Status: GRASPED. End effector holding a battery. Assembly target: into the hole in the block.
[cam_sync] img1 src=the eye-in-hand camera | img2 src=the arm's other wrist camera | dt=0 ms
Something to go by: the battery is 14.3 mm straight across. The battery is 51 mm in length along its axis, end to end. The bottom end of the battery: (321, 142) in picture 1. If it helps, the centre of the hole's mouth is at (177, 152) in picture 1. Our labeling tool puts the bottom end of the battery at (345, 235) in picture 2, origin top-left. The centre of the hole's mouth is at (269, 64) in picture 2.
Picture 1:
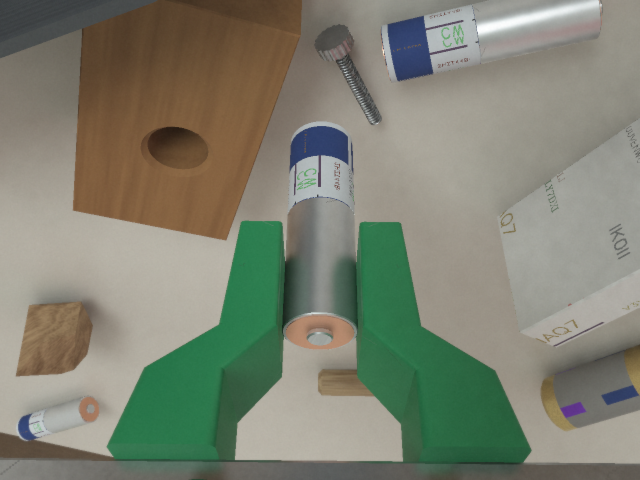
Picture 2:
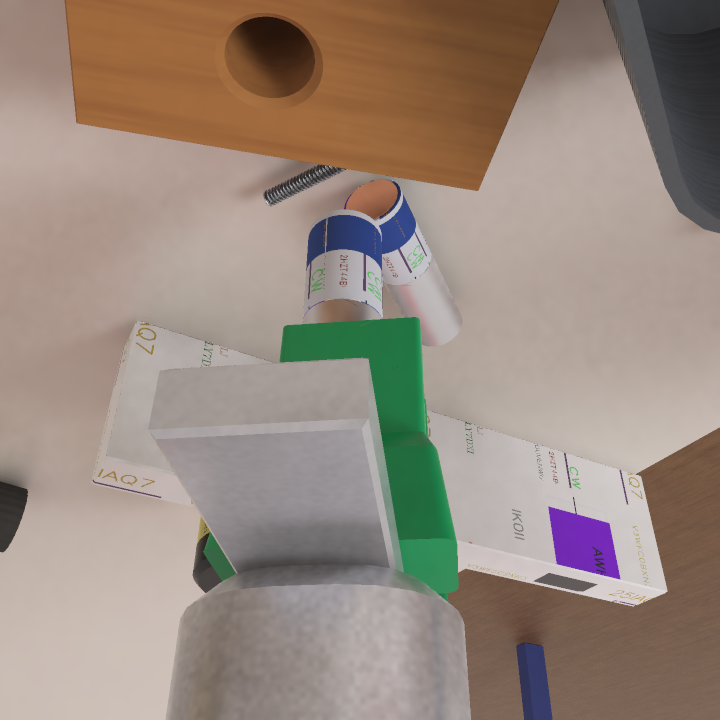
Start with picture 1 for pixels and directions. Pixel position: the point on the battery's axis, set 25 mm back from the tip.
(320, 228)
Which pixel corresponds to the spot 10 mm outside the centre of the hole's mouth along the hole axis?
(171, 183)
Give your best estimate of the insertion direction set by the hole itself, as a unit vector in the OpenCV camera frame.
[0.01, -0.80, 0.60]
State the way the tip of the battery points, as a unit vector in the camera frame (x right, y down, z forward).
[0.01, -0.80, 0.60]
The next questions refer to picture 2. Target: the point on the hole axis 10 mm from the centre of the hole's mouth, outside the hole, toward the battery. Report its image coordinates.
(264, 101)
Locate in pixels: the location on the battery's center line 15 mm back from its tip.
(343, 293)
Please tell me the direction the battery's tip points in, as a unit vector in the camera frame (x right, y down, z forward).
[0.01, -0.80, 0.60]
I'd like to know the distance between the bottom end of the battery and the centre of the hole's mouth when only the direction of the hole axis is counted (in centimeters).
0.44 cm
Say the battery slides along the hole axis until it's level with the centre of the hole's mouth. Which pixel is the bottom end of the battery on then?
(345, 219)
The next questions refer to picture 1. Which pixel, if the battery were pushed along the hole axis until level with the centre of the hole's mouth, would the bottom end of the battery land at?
(321, 129)
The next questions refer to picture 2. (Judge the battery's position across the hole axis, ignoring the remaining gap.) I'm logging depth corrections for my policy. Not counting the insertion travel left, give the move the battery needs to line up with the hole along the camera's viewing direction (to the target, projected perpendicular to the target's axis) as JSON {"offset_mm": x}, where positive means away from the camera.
{"offset_mm": -32.9}
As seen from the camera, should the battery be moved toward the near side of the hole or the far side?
near
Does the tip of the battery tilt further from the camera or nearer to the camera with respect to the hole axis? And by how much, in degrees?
0°
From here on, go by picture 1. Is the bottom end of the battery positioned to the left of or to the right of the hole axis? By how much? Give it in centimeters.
Right, 3.38 cm
